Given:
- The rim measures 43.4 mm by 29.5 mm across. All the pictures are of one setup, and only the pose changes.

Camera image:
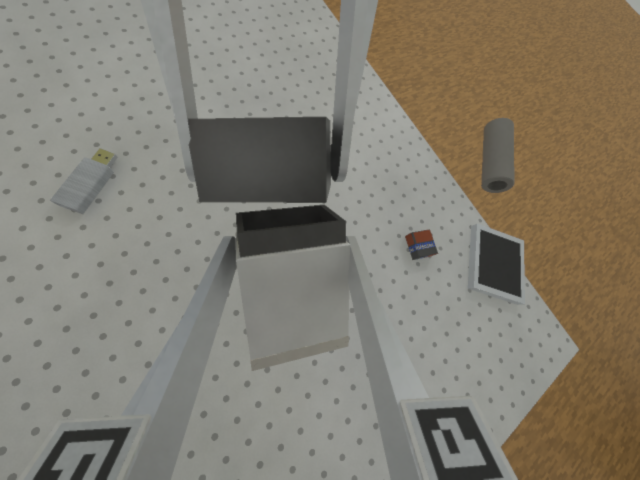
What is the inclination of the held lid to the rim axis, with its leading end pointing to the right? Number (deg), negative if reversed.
0.0

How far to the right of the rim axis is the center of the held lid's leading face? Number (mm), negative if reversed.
-5.5

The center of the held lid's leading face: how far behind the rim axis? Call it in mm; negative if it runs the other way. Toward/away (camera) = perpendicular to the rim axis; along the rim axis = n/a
3.7

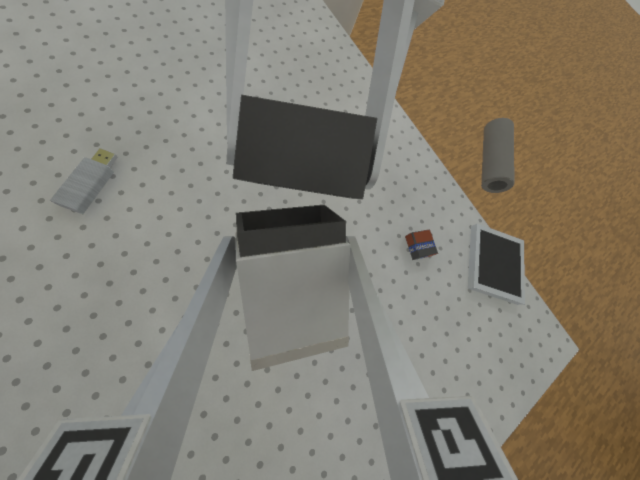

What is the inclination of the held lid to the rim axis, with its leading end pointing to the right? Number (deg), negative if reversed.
-11.0

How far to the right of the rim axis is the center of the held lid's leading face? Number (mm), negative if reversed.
6.6

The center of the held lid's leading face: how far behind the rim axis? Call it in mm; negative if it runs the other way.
1.6

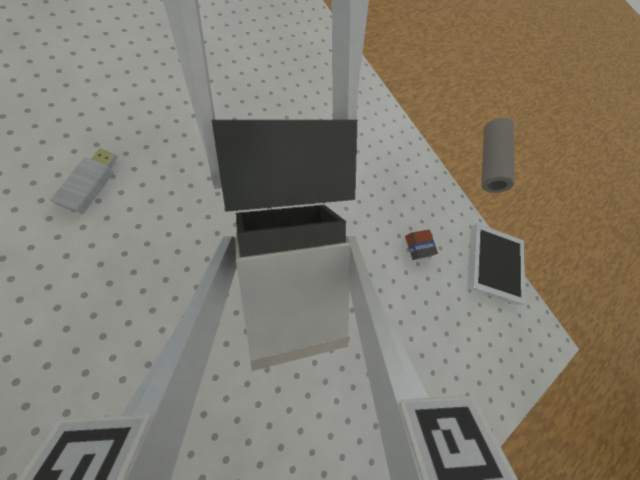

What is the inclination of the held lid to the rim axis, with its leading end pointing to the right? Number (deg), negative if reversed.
0.0

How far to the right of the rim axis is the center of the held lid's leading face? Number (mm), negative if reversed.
0.0

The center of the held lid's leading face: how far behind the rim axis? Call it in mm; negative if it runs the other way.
0.0

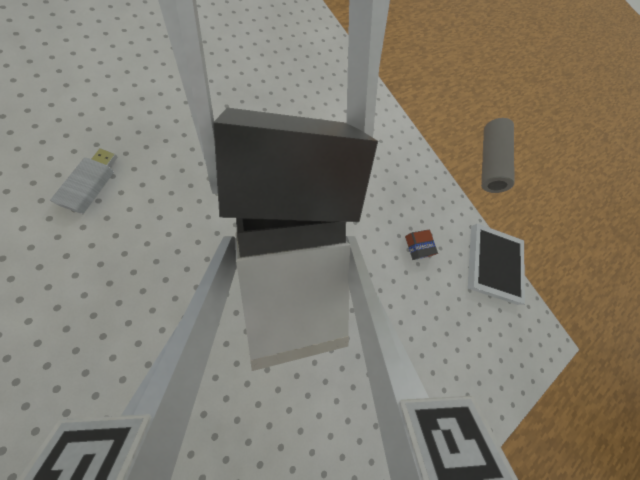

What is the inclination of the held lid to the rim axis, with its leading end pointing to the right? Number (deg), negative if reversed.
-7.4

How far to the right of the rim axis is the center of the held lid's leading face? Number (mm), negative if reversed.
1.2

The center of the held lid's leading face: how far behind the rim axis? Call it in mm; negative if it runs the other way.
-7.5

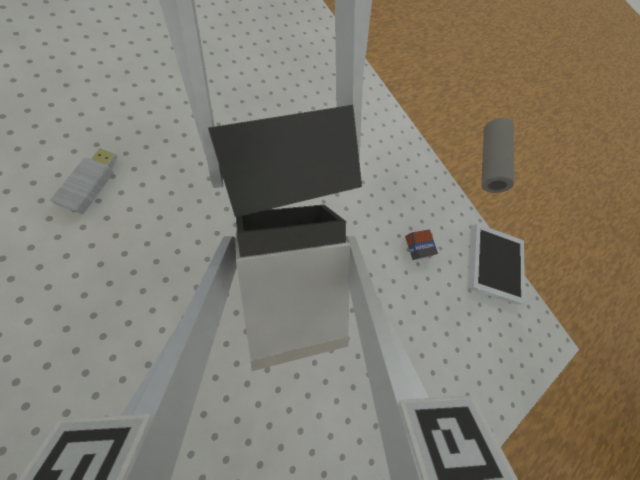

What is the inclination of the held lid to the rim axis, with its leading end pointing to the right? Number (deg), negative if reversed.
8.6

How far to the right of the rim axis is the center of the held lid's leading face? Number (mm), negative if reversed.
2.8

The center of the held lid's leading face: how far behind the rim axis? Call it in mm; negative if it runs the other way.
-0.7

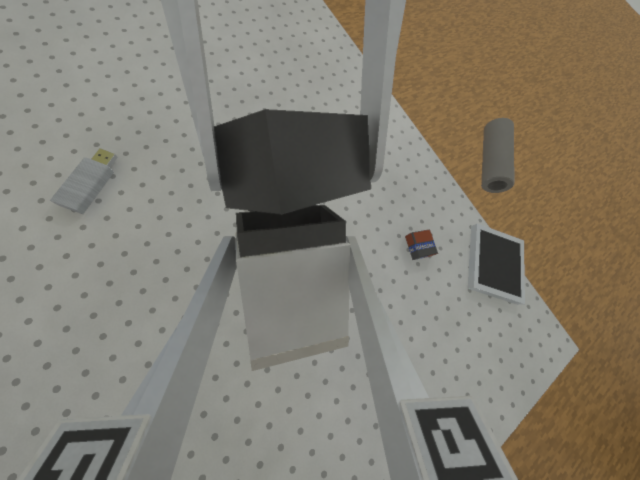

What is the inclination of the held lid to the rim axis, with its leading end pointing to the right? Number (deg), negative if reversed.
4.5

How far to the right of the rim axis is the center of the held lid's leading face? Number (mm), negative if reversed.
6.4

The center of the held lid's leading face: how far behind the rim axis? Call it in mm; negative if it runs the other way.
-6.5

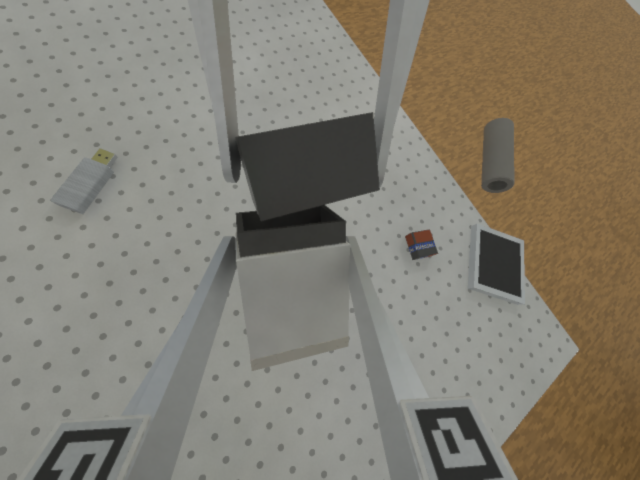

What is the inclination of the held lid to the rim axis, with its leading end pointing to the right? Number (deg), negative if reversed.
8.9

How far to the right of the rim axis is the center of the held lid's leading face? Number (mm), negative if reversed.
10.7

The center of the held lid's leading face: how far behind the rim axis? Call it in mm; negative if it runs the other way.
2.3

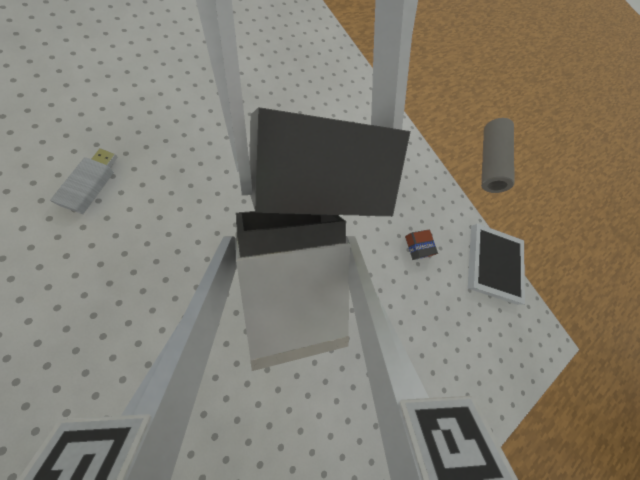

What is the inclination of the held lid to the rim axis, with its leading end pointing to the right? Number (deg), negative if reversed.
-7.6

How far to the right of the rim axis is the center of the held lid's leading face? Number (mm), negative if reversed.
11.8

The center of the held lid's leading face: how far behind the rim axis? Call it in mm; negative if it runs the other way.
-11.7
